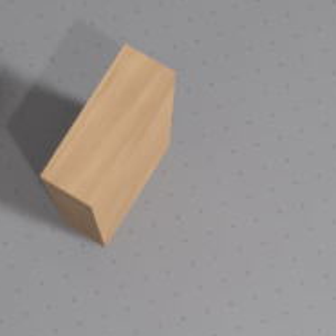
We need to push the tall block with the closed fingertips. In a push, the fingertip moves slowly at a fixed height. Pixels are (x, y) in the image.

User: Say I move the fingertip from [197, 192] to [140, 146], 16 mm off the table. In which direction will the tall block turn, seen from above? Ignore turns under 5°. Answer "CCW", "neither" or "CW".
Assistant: CCW

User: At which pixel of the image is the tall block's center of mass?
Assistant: [114, 158]

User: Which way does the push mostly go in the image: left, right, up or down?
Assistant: left
